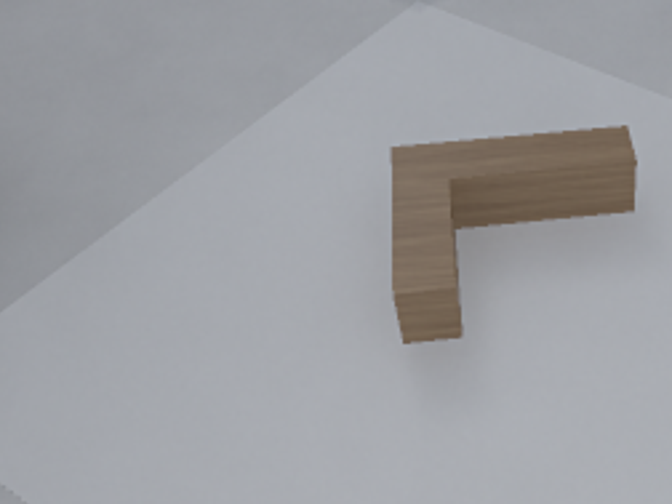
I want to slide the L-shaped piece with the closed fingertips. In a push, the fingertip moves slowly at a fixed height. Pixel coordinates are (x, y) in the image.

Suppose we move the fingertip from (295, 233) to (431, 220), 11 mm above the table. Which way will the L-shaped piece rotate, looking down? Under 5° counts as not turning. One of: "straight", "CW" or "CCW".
straight
